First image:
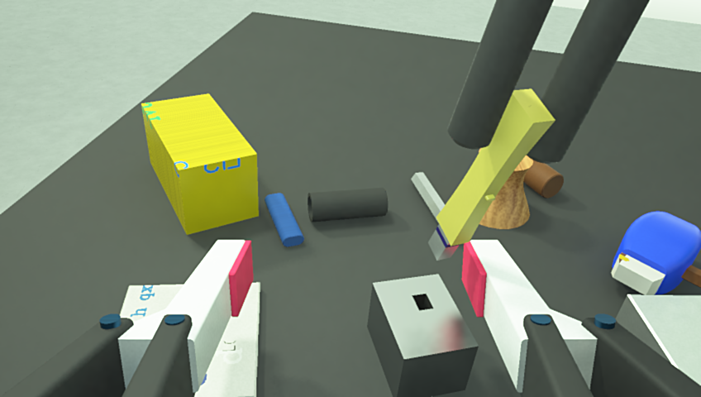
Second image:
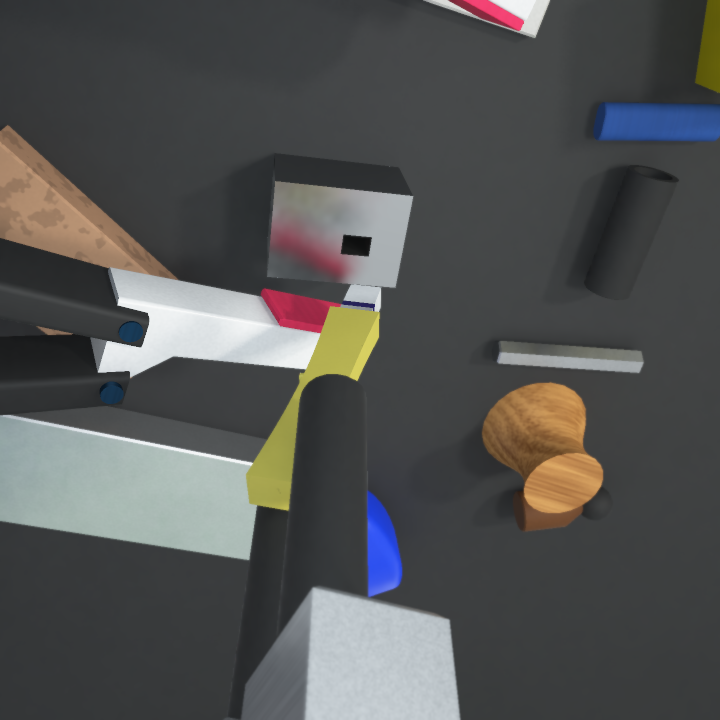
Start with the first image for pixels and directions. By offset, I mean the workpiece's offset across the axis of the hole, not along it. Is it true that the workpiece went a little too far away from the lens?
Yes

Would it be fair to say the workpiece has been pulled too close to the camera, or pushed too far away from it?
pushed

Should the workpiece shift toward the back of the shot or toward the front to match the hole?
Toward the front

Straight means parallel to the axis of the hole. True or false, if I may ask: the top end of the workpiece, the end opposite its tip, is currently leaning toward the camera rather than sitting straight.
True

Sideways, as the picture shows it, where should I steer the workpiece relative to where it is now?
Further left

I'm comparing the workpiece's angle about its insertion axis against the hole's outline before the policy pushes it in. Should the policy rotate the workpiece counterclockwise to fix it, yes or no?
No.

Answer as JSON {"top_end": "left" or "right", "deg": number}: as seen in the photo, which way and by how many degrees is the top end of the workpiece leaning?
{"top_end": "right", "deg": 13}

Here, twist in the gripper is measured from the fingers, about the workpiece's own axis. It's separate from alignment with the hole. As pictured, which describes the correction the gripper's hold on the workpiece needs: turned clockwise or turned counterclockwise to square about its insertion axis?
It needs to be turned clockwise.

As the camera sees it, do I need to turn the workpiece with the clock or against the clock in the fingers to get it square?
with

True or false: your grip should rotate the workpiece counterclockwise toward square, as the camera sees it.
False
